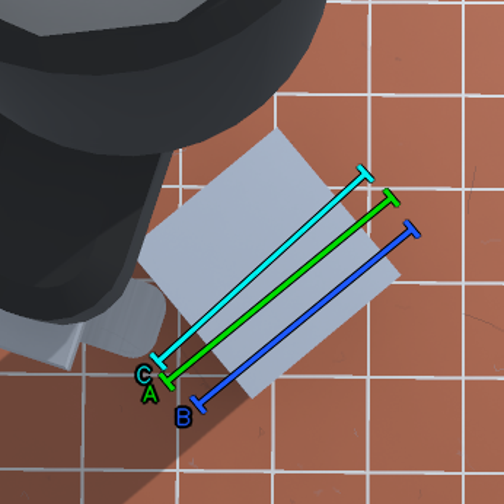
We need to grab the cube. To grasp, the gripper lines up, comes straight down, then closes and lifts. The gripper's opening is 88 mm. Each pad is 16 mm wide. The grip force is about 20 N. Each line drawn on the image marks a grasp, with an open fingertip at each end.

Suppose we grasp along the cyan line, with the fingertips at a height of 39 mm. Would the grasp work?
Yes
